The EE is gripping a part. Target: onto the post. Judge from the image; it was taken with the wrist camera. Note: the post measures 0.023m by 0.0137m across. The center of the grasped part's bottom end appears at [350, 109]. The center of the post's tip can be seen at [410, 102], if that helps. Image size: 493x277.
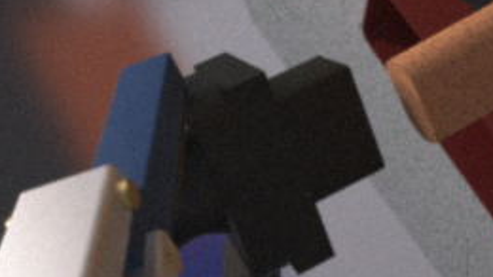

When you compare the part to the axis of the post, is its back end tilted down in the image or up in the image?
Up
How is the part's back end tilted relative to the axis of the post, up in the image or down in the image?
Up
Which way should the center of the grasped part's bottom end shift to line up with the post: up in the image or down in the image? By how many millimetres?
Down, 5.8 mm
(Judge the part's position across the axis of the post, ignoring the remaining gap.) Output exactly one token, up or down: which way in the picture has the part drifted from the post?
up
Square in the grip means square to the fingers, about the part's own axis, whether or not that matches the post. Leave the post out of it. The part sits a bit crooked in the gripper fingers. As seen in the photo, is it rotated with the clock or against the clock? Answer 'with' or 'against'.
against
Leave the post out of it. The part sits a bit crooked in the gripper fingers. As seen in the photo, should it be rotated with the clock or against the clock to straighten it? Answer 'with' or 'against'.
with
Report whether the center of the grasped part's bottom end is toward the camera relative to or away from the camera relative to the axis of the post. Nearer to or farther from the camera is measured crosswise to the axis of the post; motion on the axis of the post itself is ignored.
Away
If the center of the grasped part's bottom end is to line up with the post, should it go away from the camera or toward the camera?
Toward
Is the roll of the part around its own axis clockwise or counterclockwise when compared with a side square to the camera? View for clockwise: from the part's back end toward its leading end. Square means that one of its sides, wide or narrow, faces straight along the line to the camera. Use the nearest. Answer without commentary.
Clockwise
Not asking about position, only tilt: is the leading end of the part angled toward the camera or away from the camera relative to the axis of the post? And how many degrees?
Away, 6°
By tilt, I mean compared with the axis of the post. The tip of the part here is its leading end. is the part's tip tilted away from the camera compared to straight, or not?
yes
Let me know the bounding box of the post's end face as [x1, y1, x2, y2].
[386, 61, 436, 143]
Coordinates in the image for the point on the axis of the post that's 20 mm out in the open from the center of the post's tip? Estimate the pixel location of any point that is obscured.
[341, 141]
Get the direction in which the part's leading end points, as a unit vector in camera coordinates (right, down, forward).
[0.90, -0.39, 0.20]
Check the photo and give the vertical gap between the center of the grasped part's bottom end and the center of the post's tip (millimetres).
10.9 mm
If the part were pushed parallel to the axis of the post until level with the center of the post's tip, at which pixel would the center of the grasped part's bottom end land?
[385, 90]
